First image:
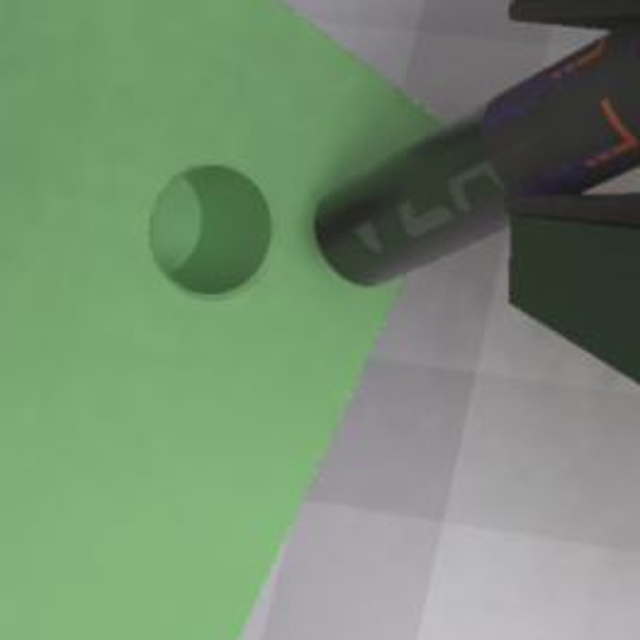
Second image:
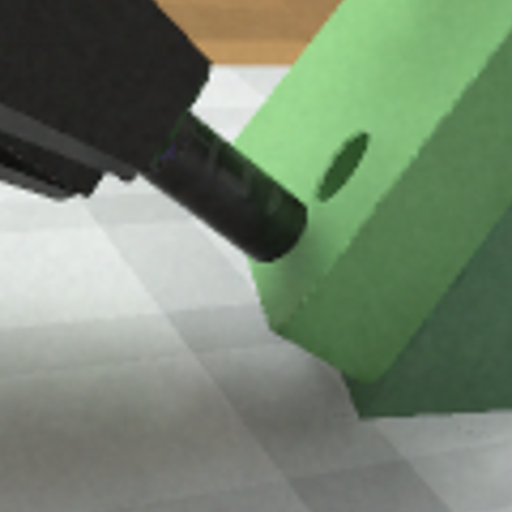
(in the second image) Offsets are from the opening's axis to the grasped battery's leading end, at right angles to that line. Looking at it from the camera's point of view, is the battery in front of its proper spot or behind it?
front

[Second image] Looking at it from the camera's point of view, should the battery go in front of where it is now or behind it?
behind

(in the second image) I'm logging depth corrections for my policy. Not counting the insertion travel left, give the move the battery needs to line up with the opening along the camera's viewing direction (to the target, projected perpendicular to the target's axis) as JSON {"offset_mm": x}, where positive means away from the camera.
{"offset_mm": 4}

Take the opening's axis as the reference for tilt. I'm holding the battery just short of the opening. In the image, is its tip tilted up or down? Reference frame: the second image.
Down

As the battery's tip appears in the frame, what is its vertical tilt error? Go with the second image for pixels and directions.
Tip tilted down

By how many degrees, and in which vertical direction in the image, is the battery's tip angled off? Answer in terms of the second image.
5° down

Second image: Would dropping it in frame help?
No

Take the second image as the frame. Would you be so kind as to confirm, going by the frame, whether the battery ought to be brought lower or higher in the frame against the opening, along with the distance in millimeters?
Higher, 13 mm

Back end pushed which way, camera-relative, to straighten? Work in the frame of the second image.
Away from the camera.

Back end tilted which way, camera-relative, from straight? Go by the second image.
Toward the camera.

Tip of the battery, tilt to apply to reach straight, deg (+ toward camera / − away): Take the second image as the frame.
20°
